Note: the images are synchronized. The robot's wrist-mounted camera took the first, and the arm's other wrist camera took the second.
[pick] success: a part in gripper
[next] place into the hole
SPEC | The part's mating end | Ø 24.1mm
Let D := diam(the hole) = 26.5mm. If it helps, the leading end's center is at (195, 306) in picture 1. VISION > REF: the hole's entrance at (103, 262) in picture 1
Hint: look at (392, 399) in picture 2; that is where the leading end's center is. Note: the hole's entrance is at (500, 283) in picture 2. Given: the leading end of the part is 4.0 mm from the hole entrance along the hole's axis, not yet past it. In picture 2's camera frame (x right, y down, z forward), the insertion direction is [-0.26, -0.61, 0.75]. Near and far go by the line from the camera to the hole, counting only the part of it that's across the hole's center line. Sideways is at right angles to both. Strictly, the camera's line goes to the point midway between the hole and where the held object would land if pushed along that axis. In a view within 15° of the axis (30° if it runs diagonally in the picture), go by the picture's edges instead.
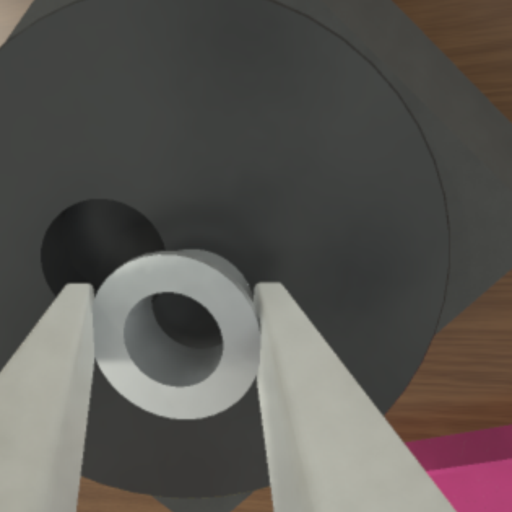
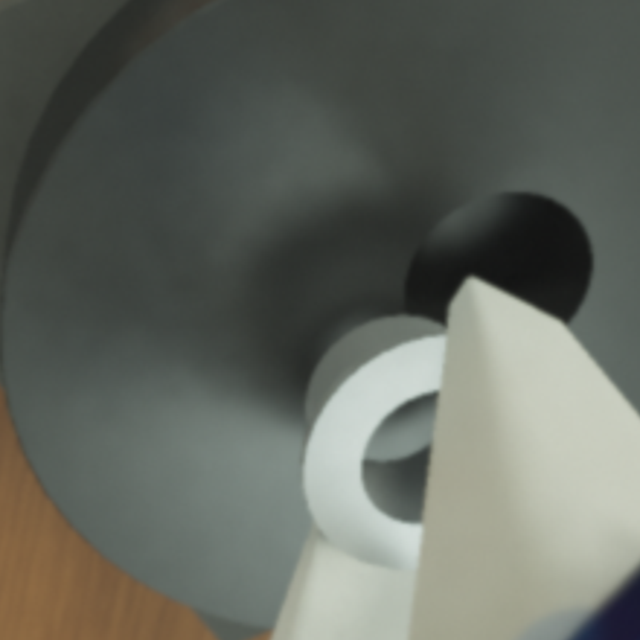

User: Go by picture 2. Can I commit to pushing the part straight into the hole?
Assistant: No. Tilt the part's back end 8° to the left and 7° away from the viewer, pivoting on its leading end. Move the part 0.0198 m to the right and 0.0062 m toward the viewer. Then slide it straight in.
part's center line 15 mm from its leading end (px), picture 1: (175, 336)
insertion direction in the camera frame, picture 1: [0.09, -0.39, 0.92]
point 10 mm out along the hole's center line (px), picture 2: (524, 323)
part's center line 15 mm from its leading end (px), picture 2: (429, 451)
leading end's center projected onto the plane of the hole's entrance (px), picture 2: (385, 382)
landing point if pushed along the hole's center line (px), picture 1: (197, 299)
